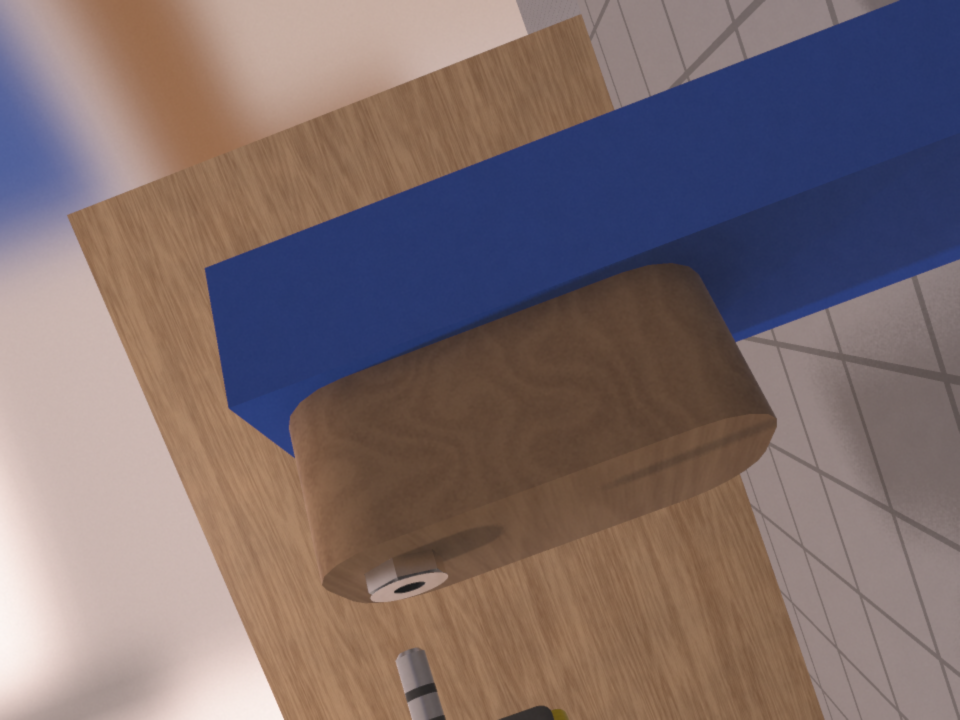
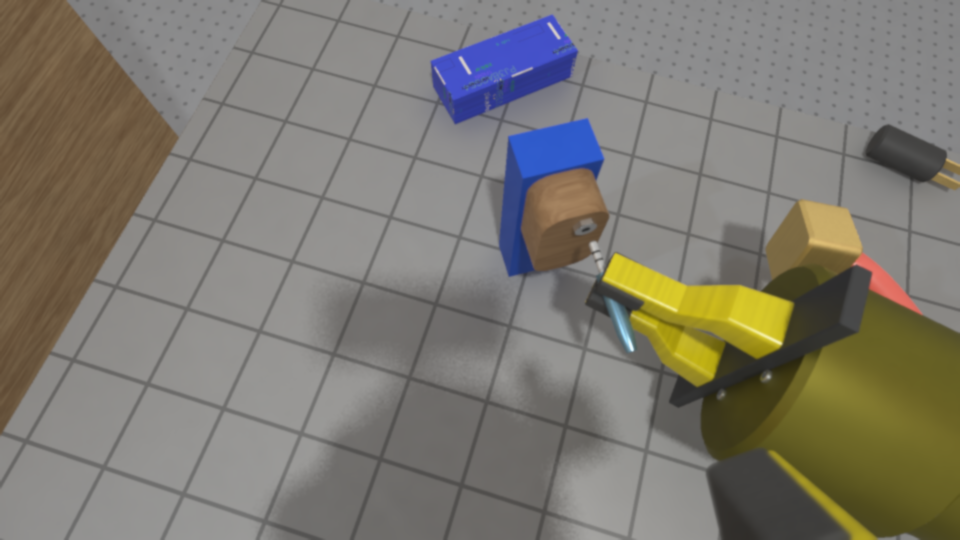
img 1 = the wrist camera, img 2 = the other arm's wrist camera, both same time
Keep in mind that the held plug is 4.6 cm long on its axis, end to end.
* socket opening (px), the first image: [409, 587]
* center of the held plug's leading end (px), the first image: [408, 651]
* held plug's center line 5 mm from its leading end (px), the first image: [422, 695]
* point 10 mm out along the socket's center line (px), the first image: [432, 673]
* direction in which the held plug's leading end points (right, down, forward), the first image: [-0.33, -0.83, 0.45]
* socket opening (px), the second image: [585, 229]
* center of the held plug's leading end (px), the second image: [592, 242]
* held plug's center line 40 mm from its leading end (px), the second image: [626, 335]
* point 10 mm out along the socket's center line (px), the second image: [593, 251]
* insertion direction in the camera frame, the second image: [-0.28, -0.90, 0.35]
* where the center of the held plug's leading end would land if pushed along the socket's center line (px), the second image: [586, 227]
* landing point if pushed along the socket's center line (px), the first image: [394, 592]

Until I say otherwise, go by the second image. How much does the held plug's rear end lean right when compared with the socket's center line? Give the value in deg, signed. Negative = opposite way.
-1

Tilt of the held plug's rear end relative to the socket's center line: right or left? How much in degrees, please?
left, 1°

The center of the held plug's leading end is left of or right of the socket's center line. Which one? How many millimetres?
right, 0.7 mm

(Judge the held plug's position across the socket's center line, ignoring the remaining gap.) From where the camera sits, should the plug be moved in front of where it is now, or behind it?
behind

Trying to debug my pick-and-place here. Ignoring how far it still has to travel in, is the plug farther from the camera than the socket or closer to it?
Closer

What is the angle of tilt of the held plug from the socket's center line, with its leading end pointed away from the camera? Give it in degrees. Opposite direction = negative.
-2

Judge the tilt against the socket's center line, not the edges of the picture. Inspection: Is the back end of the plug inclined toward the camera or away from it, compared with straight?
The back end is inclined 2° away from the camera.
